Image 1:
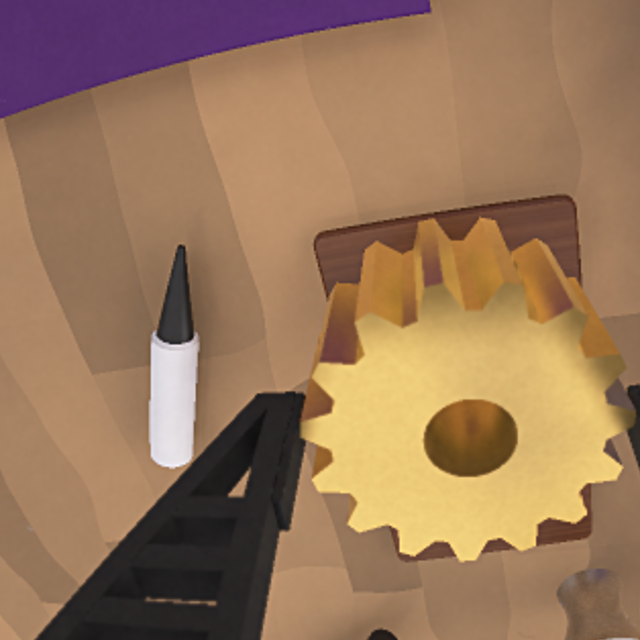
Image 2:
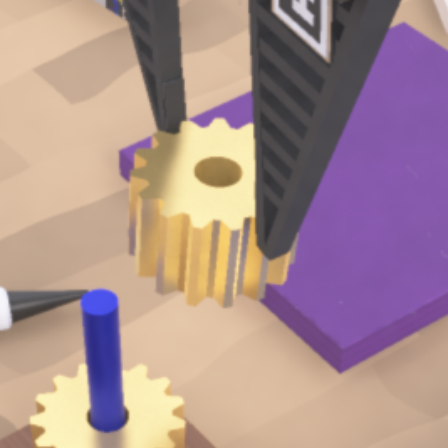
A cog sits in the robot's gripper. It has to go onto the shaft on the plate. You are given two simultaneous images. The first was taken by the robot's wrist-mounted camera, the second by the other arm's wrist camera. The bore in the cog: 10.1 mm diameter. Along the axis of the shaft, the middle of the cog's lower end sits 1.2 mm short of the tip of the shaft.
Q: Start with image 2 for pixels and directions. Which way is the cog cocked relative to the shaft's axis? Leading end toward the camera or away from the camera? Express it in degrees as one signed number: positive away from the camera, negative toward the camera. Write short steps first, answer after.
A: Leading end at [210, 250]
20 mm back along its center line: [217, 175]
If it were straight, that would be at [211, 175]
The difference has a component of 0.4 px toward the camera
At about 3.1 px/mm, that's 0.4 / 3.1 = 0.1 mm
Its tail end leans asin(0.1 / 20) = 0° that way
So: 0
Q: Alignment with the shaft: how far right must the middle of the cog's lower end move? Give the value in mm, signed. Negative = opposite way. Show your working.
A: Leading end at [210, 250], shaft at [99, 301]
Gap along the axis ≈ 1.2 mm
Pushed straight on, it lands at [210, 254]
Its miss has a component of 112.6 px right
Scale that way ≈ 4.69 px/mm
Offset = 112.6 / 4.69 = 24.0 mm
So: -24.0
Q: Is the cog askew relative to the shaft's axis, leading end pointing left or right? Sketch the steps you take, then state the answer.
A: Leading end at [210, 250]
20 mm back along its center line: [217, 175]
If it were straight, that would be at [211, 175]
The difference has a component of 6.0 px right
At about 4.92 px/mm, that's 6.0 / 4.92 = 1.2 mm
Its tail end leans asin(1.2 / 20) = 3° that way, so its leading end points left
So: Left
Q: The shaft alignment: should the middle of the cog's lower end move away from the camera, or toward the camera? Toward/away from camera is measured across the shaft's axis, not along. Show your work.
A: Image 2: leading end at [210, 250], shaft at [99, 301]
Image 1: leading end at [456, 348], shaft at [465, 497]
Let g be the gap along the axis, d the offset away from image 2's camera, and s the offset to the right in image 2
s ≈ 24.0 mm
In image 2 it looks 9.2 mm out along the axis: 0.73 g + 0.68 d - 0.04 s = 9.2
In image 1 it looks -19.4 mm out along the axis: 0.68 g - 0.37 d - 0.63 s = -19.4
Solving: g = 1.2 mm, d = 13.7 mm
So: Toward
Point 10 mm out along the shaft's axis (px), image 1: [468, 543]
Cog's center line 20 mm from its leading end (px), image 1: [470, 434]
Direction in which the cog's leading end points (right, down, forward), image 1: [-0.03, -0.50, 0.87]
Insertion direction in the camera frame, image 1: [0.00, -0.54, 0.84]
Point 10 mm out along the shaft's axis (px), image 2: [96, 265]
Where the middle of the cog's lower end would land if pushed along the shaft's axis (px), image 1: [456, 343]
